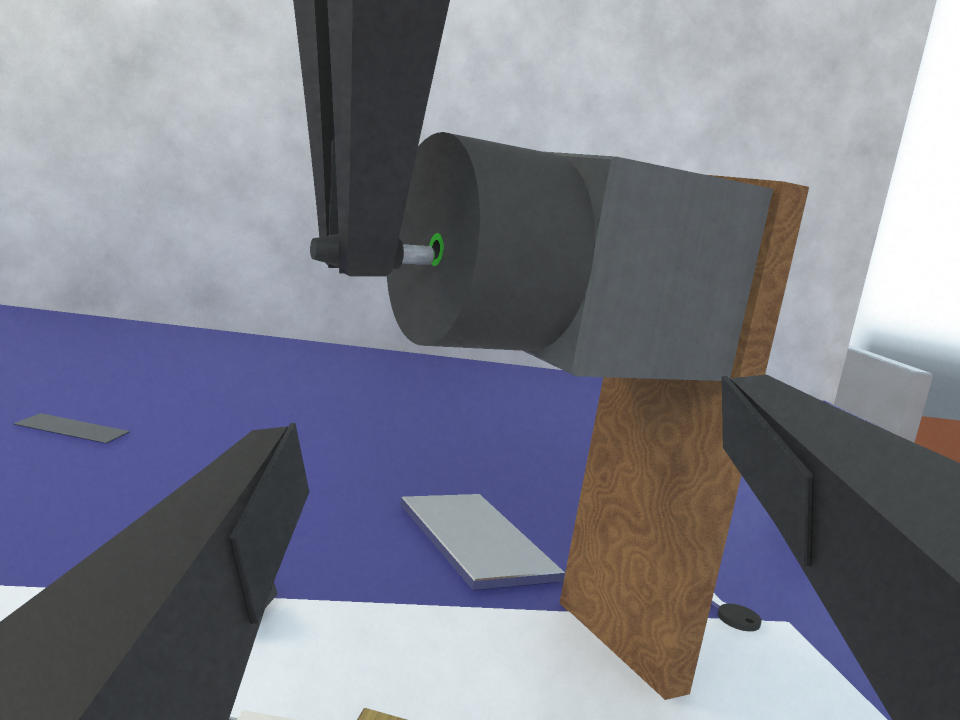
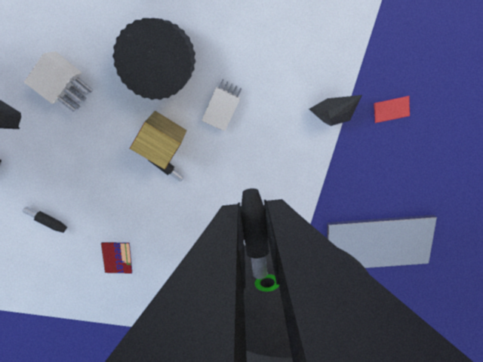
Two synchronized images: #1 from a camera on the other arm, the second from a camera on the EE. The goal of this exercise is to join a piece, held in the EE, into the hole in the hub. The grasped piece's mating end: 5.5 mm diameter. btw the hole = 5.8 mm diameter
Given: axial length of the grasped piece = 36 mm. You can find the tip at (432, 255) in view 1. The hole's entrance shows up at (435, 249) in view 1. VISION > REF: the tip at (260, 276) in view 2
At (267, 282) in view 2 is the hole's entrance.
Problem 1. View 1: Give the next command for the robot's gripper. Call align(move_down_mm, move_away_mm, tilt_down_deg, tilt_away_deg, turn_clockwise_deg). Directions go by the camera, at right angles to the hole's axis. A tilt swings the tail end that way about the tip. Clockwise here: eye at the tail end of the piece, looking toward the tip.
align(-1.9, 2.2, -3, 0, 0)
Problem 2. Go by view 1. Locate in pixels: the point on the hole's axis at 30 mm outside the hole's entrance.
(339, 238)
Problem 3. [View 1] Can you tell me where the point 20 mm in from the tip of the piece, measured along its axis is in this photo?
(367, 251)
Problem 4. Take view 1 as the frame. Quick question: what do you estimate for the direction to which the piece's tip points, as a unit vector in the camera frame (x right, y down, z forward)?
[0.87, -0.01, 0.49]
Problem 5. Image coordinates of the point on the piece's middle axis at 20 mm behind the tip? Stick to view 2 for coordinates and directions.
(255, 230)
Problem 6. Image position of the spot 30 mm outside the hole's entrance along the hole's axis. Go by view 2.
(260, 214)
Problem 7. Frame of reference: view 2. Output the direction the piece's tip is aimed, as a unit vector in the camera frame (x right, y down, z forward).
[0.12, 0.93, 0.36]
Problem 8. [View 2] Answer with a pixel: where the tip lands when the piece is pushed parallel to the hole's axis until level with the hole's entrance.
(261, 280)
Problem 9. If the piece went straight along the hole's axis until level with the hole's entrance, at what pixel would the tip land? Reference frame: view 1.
(438, 256)
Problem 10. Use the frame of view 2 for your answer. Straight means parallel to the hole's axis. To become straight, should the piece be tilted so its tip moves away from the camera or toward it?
It should be tilted so its tip moves away from the camera.
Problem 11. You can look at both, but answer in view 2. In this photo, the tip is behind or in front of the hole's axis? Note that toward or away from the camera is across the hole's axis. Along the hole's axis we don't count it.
Behind
